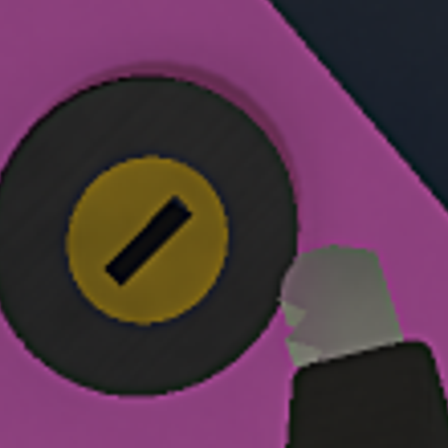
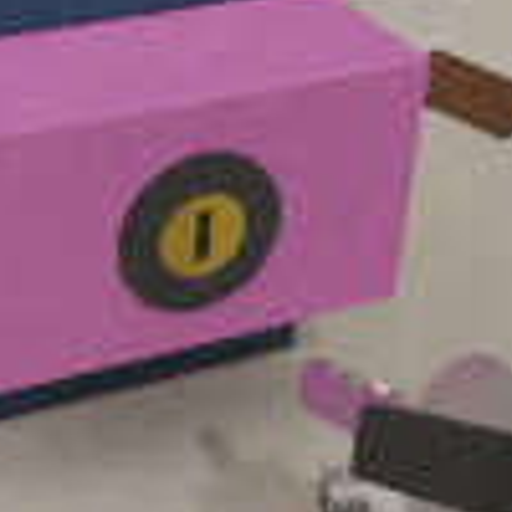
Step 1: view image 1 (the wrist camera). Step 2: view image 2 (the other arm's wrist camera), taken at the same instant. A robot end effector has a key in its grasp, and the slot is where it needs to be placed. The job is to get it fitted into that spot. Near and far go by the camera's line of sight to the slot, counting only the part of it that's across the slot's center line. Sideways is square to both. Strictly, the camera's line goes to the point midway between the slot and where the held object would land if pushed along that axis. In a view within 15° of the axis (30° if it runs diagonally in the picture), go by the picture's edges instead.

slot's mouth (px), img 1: (148, 241)
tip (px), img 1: (319, 262)
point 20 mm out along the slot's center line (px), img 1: (225, 290)
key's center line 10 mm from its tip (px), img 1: (336, 324)
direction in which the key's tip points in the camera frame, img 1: [-0.16, -0.57, 0.81]
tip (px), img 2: (306, 374)
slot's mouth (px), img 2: (202, 235)
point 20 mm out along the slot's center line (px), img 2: (264, 301)
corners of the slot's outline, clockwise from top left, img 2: (197, 212), (211, 209), (208, 258), (194, 261)
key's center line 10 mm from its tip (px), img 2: (341, 392)
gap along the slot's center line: 32 mm
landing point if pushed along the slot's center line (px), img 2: (206, 264)
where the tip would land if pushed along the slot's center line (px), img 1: (185, 187)

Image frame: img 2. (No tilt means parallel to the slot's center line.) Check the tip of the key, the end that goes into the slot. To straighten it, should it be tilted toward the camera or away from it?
Toward the camera

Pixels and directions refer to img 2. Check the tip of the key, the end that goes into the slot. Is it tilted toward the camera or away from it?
Away from it

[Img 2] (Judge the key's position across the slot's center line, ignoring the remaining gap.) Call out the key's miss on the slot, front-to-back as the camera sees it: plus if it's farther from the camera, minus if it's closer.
+5 mm

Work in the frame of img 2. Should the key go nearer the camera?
Yes

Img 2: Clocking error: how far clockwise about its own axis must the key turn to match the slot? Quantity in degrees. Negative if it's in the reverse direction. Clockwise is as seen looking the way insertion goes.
-22

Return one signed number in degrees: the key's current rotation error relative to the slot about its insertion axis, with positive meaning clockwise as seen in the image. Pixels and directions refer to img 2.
22
